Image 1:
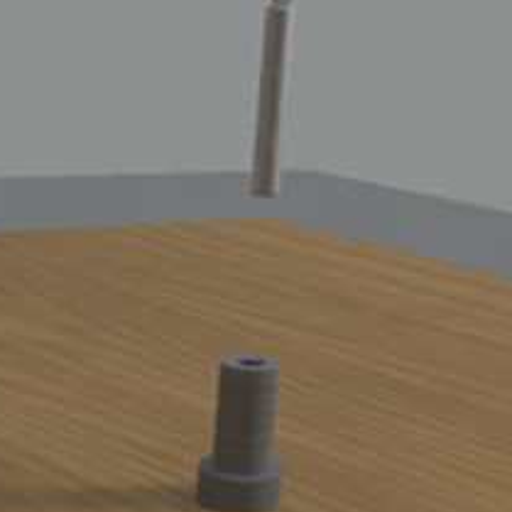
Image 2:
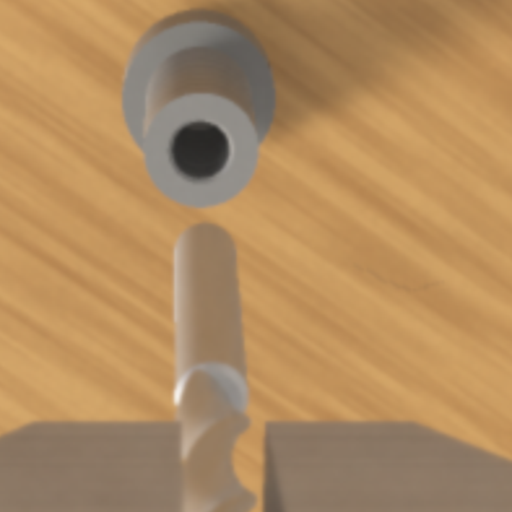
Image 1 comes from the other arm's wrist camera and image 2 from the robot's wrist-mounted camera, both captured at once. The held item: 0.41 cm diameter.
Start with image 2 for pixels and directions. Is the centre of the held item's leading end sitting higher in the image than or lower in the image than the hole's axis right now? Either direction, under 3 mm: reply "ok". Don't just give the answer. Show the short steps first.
Leading end at (205,250), hole at (201,151)
Gap along the axis ≈ 24.9 mm
Pushed straight in, it lands at (200,153)
Its miss has a component of 2.0 px toward the bottom of the picture
Scale that way ≈ 12.8 px/mm
Offset = 2.0 / 12.8 = 0.2 mm
So: ok
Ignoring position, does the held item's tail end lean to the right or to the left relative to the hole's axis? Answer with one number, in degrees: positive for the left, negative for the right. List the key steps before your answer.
Leading end at (205,250)
30 mm back along its center line: (213,418)
If it were straight, that would be at (212,418)
The difference has a component of 0.9 px to the right
At about 18.27 px/mm, that's 0.9 / 18.27 = 0.0 mm
Its tail end leans asin(0.0 / 30) = 0° that way
So: 0
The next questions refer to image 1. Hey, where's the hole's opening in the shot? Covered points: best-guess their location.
(250,361)
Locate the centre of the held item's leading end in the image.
(264,195)
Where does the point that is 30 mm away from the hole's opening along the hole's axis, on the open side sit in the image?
(267,161)
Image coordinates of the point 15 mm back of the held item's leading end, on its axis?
(273,92)
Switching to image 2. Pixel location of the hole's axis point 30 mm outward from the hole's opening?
(206,272)
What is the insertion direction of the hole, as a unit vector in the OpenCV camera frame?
[0.00, -0.47, 0.88]
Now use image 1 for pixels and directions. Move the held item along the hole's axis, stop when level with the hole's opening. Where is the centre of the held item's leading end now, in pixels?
(250,361)
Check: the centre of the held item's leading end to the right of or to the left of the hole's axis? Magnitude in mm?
0.0 mm
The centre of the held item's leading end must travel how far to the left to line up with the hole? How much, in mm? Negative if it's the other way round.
0.0
